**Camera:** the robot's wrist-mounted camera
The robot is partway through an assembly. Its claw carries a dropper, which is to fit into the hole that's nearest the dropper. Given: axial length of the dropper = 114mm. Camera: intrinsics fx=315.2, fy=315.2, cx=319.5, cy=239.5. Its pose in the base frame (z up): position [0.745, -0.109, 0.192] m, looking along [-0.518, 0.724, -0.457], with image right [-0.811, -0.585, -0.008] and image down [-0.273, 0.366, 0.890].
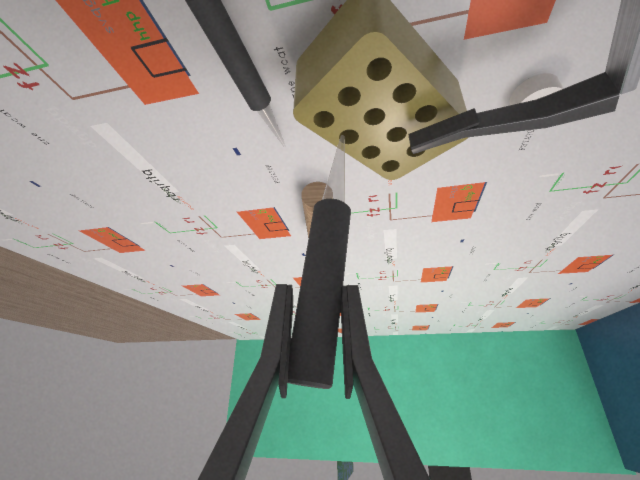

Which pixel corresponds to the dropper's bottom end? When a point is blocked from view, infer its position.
[342, 136]
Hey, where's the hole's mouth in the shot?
[349, 96]
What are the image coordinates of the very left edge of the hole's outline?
[337, 97]
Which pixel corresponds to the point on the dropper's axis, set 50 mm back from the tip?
[330, 222]
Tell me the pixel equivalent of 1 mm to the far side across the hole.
1.6
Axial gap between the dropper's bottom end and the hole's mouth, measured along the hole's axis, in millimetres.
30.7 mm
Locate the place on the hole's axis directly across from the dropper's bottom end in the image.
[351, 138]
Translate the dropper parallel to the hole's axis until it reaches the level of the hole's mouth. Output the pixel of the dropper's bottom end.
[341, 94]
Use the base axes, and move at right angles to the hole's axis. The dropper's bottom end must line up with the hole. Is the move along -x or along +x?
-x
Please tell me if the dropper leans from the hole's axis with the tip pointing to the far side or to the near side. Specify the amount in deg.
Far side, 1°
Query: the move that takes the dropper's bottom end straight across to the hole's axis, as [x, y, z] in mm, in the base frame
[-4.3, -1.7, 0.0]
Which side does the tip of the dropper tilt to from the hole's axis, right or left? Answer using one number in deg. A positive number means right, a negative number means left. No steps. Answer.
7
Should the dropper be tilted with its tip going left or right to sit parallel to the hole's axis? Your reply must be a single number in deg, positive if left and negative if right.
7
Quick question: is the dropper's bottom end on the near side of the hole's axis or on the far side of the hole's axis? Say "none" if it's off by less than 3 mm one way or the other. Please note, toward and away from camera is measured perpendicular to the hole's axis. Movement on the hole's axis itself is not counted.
none
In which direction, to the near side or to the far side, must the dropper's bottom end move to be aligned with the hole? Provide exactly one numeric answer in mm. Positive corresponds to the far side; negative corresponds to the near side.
1.6
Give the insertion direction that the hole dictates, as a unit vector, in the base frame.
[0.00, 0.00, -1.00]
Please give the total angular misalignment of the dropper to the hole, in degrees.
7°
